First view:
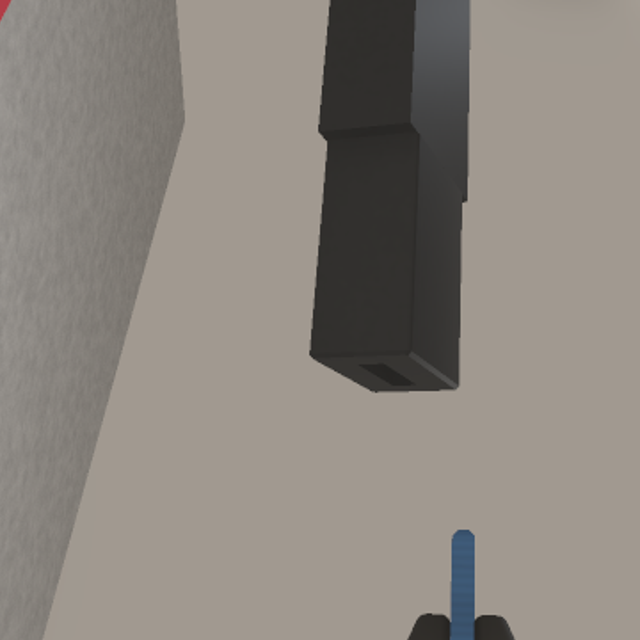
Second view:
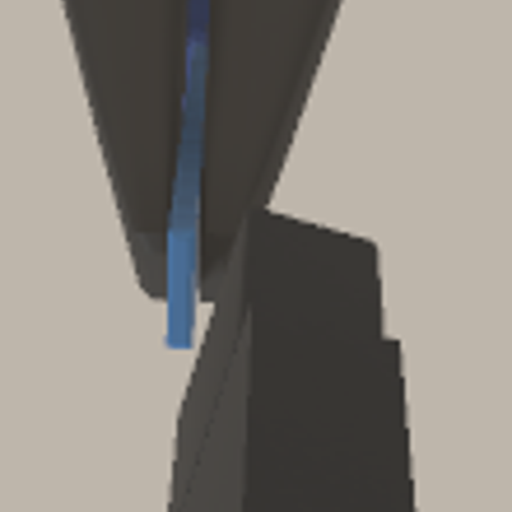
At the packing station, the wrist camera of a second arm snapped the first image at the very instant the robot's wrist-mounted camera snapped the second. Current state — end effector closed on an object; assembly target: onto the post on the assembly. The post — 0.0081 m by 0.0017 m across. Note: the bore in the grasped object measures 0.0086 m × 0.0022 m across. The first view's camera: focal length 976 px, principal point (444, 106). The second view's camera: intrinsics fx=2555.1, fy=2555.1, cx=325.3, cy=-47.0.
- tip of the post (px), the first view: (462, 532)
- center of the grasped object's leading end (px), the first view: (388, 375)
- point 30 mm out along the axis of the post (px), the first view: (467, 176)
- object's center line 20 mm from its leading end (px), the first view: (399, 149)
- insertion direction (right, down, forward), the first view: [-0.02, 0.89, -0.45]
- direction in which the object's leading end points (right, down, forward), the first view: [-0.02, 0.89, -0.45]
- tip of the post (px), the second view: (180, 292)
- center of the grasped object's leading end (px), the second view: (277, 332)
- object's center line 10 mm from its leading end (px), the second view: (275, 405)
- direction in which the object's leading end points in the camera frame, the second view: [-0.01, -0.26, 0.96]
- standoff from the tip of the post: 11.4 mm
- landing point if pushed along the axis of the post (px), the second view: (279, 259)
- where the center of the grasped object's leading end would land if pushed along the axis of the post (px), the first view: (381, 528)
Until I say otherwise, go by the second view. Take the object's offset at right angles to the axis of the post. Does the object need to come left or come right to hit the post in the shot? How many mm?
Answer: Left, 6.1 mm
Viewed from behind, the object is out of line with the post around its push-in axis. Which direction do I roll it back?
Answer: Counterclockwise
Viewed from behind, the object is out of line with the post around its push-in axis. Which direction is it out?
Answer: Clockwise
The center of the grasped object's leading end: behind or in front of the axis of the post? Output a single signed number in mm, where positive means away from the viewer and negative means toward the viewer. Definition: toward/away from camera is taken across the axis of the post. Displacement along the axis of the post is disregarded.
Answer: -2.7
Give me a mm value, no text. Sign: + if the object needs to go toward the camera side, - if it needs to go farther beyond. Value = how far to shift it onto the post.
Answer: -2.7
